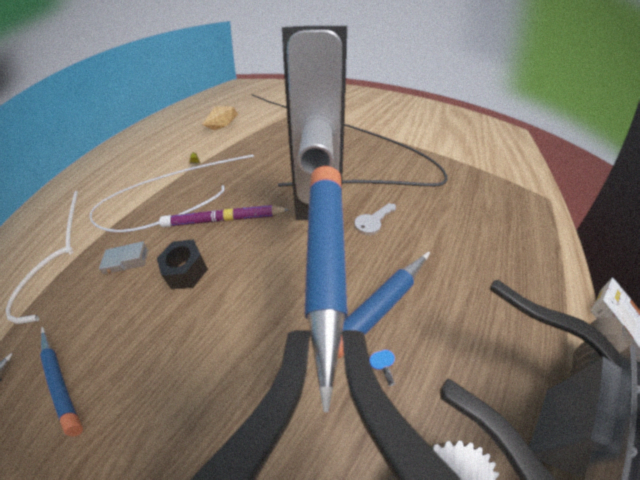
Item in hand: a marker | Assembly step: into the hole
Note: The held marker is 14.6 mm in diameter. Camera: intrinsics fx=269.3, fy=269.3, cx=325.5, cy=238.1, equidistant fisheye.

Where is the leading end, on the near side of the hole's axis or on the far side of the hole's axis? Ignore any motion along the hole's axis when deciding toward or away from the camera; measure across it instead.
far side

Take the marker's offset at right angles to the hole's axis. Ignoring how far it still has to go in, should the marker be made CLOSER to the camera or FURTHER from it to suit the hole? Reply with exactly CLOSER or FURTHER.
CLOSER

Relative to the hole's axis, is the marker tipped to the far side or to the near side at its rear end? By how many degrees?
far side, 9.7°

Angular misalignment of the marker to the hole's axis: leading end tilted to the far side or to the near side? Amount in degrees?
near side, 9.7°

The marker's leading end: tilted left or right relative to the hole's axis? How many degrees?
left, 0.5°

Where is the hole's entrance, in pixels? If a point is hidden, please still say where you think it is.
(315, 160)

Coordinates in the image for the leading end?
(325, 176)

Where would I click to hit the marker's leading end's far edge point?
(325, 186)

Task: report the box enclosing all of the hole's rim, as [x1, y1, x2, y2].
[300, 148, 329, 173]

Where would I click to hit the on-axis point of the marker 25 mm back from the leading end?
(325, 216)

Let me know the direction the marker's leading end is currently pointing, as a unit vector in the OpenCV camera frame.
[0.00, -0.82, 0.58]

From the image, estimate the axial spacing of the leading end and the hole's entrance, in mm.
11.7 mm

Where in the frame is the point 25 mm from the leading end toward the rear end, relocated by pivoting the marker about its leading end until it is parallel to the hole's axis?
(325, 209)
